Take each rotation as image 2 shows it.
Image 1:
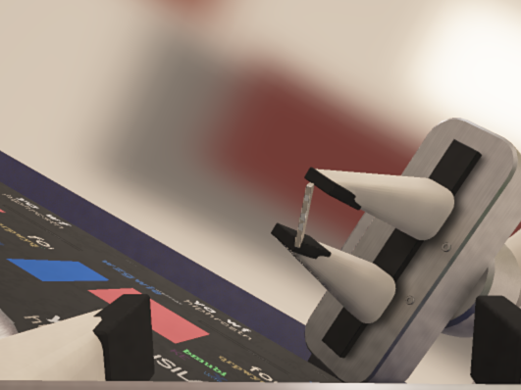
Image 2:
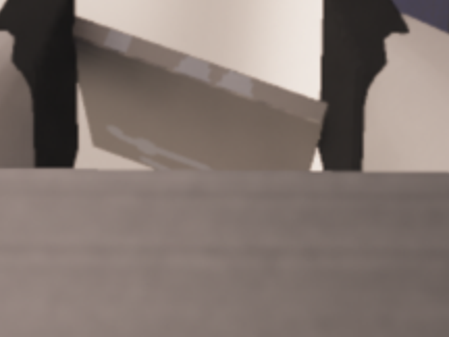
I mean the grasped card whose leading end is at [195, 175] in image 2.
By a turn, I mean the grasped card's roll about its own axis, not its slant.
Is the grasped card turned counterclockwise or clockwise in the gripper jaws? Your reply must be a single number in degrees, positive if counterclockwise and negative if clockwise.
-20.2
